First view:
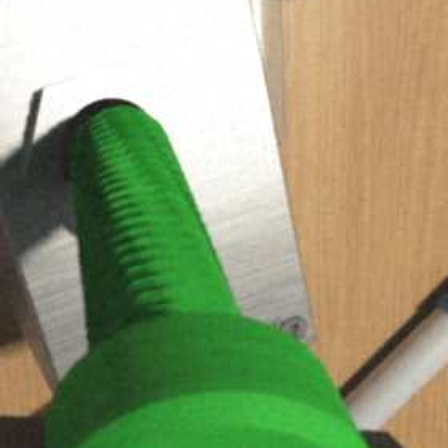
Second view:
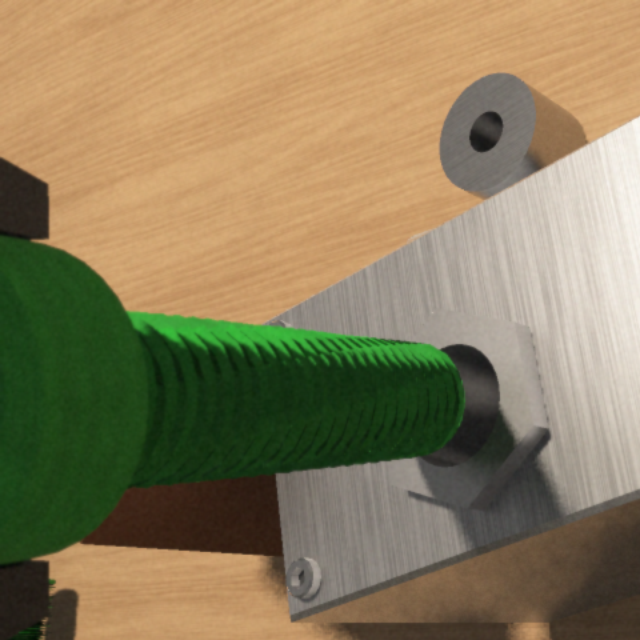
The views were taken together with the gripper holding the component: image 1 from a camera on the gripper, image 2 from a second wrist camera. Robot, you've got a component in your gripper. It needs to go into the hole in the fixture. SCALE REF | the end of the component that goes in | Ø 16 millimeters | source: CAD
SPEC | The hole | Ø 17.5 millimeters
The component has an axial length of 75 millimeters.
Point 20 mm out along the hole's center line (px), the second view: (342, 378)
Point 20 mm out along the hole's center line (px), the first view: (149, 166)
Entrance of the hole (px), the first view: (110, 151)
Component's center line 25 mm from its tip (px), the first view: (137, 225)
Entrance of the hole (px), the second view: (450, 405)
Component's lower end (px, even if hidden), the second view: (414, 400)
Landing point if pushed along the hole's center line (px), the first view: (107, 148)
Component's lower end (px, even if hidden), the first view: (119, 153)
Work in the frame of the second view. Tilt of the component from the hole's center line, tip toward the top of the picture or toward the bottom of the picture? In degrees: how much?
7° up
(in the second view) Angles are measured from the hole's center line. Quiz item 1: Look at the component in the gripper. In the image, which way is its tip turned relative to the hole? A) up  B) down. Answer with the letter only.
A
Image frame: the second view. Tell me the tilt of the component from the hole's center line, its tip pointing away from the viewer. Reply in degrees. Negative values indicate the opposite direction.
17
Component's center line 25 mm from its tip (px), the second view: (306, 400)
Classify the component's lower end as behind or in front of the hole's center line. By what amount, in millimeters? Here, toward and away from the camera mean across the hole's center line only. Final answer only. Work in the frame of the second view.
0 mm
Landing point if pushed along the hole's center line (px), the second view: (448, 408)
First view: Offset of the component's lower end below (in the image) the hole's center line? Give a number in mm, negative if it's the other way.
0
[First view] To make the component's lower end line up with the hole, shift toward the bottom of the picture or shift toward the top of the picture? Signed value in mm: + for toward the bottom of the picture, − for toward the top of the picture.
0
